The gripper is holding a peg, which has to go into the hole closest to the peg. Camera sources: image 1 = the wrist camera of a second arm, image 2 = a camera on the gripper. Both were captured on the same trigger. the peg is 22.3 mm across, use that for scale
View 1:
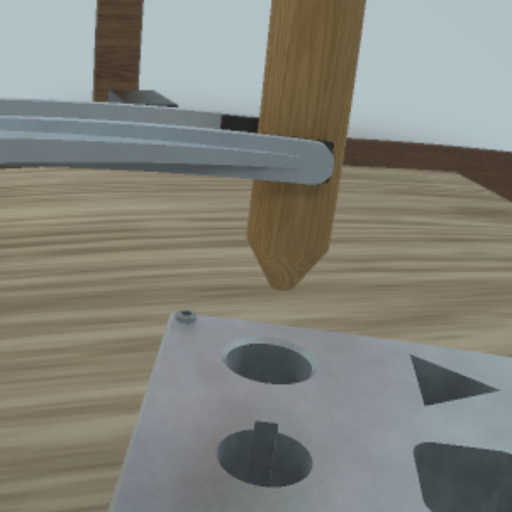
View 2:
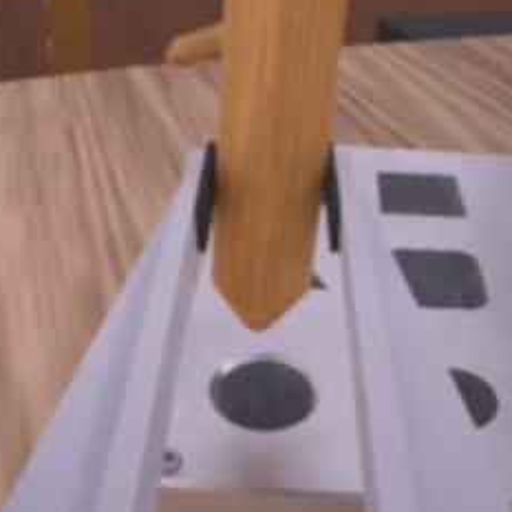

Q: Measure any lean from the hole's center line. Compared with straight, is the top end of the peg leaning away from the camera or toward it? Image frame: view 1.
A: Toward
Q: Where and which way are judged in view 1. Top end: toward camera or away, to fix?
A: away
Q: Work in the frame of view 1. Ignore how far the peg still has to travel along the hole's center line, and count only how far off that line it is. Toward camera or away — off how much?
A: 2 mm away from the camera.
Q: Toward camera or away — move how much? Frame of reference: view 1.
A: 2 mm toward the camera.
